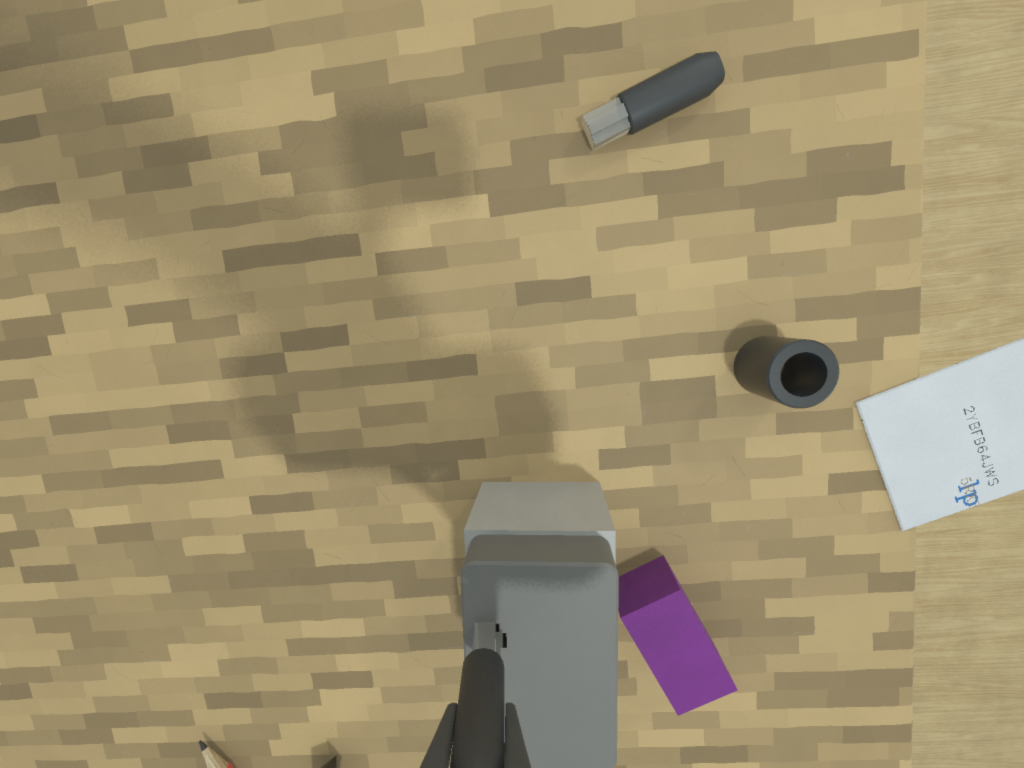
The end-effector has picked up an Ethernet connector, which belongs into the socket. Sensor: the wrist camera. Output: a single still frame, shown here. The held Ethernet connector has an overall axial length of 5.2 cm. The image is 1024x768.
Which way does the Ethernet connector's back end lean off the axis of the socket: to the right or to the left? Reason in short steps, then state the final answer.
Leading end at (485, 639)
30 mm back along its center line: (480, 713)
If it were straight, that would be at (470, 721)
The difference has a component of 9.4 px to the right
At about 3.93 px/mm, that's 9.4 / 3.93 = 2.4 mm
Its back end leans asin(2.4 / 30) = 5° that way, so its leading end points to the left
Final answer: Right

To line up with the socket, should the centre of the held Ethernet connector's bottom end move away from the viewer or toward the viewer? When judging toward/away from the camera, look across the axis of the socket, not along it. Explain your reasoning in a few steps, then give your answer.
Leading end at (485, 639), socket at (489, 640)
Gap along the axis ≈ 0.8 mm
Pushed straight in, it lands at (485, 637)
Its miss has a component of 1.9 px toward the viewer
Scale that way ≈ 2.8 px/mm
Offset = 1.9 / 2.8 = 0.7 mm
Final answer: Away

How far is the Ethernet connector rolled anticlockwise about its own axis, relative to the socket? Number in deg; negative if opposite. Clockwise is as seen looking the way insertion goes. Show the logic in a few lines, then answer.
Across its leading end, its midline runs from (471, 639) to (499, 639)
Matched to the socket, that would run from (471, 639) to (499, 638)
So it's rolled about 1° clockwise
Final answer: -1

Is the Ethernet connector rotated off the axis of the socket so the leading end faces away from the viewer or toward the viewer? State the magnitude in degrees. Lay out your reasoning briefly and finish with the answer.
If it were straight, the Ethernet connector would be seen about 38° from end-on
It's seen about 34° from end-on
Its back end leans 38 - 34 = 4° toward the viewer, so its leading end points away from the viewer
Final answer: 4 degrees away

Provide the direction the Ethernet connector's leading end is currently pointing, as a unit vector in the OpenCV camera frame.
[-0.02, -0.08, 1.00]

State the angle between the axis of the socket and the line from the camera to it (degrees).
38
